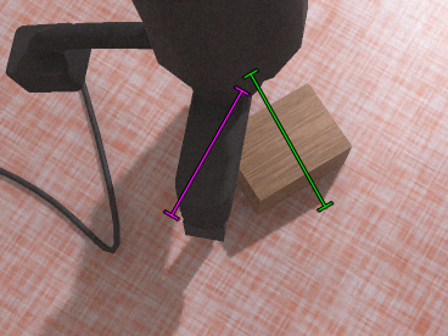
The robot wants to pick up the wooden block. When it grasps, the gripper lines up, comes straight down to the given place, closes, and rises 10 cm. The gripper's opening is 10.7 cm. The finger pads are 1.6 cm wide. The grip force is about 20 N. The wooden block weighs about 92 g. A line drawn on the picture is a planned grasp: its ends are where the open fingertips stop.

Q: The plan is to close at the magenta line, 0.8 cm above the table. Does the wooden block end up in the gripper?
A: No.
